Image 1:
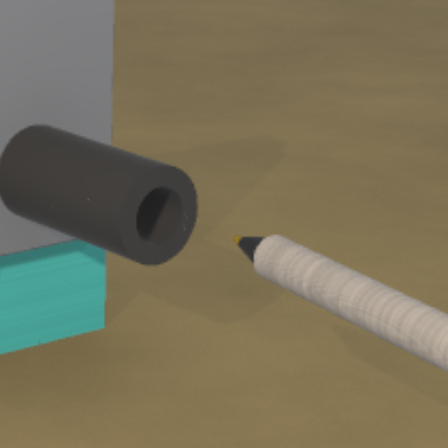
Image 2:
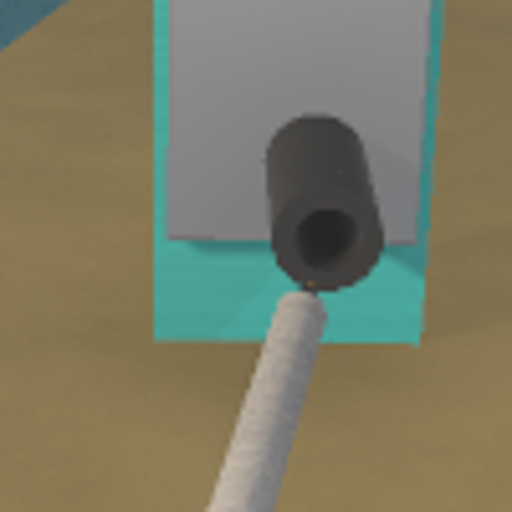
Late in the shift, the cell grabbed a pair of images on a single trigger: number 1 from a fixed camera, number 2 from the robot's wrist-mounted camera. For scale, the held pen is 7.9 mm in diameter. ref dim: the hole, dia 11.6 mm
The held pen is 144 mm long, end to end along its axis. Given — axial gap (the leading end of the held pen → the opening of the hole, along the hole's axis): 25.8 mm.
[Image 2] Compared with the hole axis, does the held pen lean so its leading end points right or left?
right
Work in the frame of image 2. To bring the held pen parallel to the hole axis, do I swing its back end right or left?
right
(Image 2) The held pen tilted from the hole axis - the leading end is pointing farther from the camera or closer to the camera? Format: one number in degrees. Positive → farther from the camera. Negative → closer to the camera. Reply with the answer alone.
2
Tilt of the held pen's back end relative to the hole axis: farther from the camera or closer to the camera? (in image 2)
closer
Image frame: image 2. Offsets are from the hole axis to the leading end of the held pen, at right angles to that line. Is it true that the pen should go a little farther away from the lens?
Yes
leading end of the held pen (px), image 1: (234, 238)
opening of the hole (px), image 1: (159, 216)
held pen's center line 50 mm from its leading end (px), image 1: (406, 322)
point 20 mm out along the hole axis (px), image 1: (229, 241)
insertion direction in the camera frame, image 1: [-0.63, -0.32, 0.71]
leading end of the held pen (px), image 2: (310, 283)
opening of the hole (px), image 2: (327, 239)
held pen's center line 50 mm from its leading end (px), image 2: (266, 427)
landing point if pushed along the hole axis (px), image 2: (303, 224)
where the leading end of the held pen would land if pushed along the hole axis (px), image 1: (142, 205)
